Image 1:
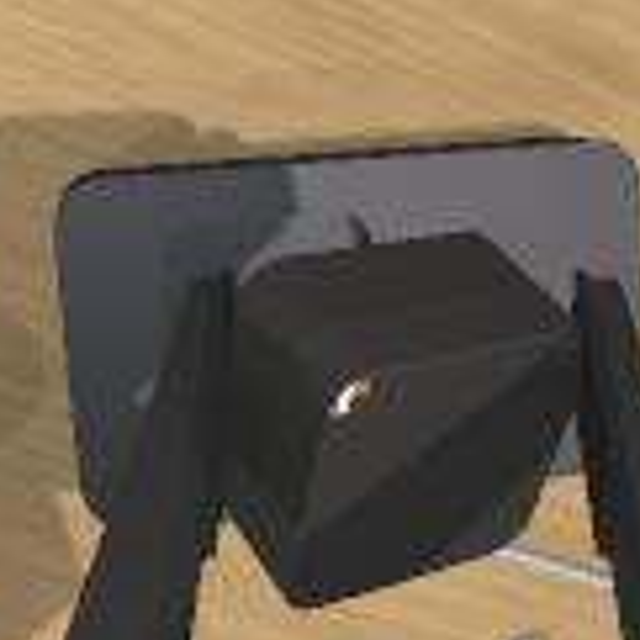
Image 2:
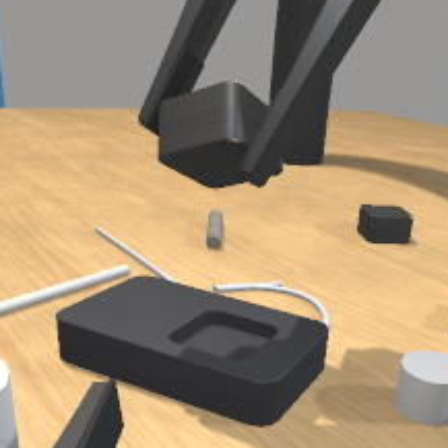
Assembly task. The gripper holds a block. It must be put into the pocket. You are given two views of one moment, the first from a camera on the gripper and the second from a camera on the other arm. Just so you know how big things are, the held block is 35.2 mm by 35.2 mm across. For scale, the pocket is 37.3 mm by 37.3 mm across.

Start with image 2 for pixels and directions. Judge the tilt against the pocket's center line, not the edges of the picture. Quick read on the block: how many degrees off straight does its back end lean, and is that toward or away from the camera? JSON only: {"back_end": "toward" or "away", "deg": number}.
{"back_end": "away", "deg": 34}
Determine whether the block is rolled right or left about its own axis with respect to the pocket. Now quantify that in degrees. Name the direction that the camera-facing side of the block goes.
left, 5°
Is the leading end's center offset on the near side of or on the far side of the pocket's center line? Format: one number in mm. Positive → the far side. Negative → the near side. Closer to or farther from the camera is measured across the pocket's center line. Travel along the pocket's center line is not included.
-7
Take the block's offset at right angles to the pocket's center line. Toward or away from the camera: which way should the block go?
Away from the camera
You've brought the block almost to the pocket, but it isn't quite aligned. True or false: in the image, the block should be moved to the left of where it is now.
False
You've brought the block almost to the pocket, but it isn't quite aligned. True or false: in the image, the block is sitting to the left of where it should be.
True
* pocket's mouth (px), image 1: (273, 323)
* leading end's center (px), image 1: (348, 363)
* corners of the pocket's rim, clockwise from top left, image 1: (158, 226), (370, 209), (383, 414), (176, 436)
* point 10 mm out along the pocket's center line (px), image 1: (281, 334)
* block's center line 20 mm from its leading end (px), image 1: (438, 470)
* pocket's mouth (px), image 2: (224, 333)
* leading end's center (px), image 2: (221, 166)
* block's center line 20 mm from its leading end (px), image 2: (222, 115)
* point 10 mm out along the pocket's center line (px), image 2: (225, 312)
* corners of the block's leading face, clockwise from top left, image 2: (151, 158), (234, 136), (287, 173), (211, 190)
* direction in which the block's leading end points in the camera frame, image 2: [0.02, 0.99, -0.16]
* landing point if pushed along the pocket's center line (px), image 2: (216, 341)
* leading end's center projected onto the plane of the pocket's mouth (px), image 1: (265, 278)
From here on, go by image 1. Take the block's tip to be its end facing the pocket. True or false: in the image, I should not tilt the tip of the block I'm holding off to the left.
True
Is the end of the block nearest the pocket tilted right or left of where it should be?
left
